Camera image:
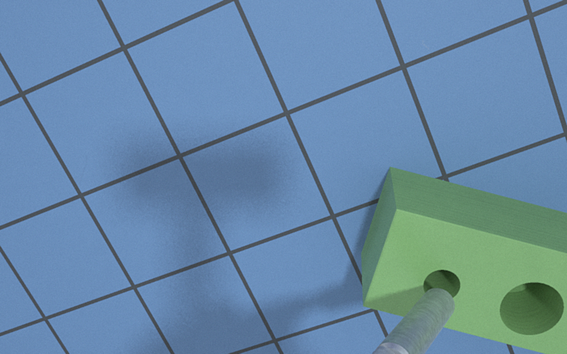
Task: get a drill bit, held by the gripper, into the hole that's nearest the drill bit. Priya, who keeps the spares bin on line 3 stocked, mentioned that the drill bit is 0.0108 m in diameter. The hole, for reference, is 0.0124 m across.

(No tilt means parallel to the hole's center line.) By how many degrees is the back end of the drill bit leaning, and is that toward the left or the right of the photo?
18°, toward the left.
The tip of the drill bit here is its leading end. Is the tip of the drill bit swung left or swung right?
It's swung right.
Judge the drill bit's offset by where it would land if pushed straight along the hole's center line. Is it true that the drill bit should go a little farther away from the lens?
No
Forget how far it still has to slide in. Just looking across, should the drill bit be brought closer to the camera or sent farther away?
closer
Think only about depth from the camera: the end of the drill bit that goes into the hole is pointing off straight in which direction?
Away from the camera
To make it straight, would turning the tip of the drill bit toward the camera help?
Yes
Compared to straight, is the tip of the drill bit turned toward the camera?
No
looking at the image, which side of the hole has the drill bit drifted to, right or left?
left
